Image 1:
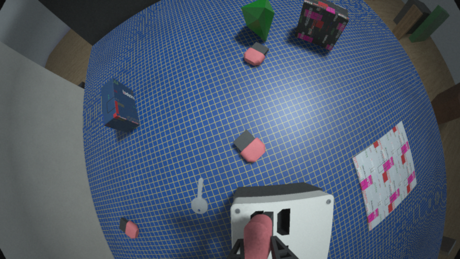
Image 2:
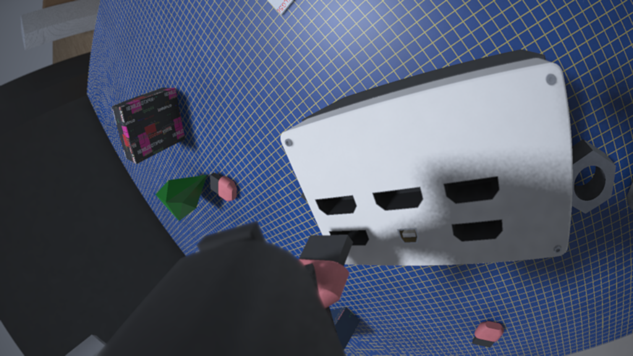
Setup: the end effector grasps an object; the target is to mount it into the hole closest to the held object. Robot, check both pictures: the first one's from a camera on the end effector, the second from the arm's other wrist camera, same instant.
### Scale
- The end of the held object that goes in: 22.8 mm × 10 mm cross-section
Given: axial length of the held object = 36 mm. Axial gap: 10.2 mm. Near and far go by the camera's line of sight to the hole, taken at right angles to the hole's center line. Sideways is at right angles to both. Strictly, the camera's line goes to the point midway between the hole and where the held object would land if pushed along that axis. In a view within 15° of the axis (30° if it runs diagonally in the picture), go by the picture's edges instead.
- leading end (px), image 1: (266, 226)
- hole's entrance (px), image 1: (257, 224)
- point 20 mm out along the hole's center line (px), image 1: (258, 235)
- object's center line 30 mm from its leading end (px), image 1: (255, 246)
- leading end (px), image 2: (332, 240)
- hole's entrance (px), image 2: (349, 238)
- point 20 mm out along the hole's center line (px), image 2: (332, 262)
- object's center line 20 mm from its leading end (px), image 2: (318, 274)
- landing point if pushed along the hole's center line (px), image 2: (341, 229)
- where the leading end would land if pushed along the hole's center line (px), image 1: (265, 221)

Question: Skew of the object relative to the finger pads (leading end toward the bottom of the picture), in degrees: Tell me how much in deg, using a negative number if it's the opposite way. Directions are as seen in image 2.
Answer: -22.0

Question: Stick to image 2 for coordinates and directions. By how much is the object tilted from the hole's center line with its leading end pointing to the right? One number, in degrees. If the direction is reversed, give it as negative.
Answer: -11.6

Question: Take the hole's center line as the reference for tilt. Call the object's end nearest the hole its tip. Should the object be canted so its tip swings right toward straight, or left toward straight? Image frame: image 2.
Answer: Right

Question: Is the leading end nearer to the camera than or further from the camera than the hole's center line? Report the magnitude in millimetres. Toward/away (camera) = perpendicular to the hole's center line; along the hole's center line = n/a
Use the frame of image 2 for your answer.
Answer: nearer, 2.3 mm

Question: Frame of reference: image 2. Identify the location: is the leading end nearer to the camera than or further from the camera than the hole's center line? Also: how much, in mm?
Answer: nearer, 2.3 mm

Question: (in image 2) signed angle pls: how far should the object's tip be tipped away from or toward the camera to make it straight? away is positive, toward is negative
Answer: +11.6°
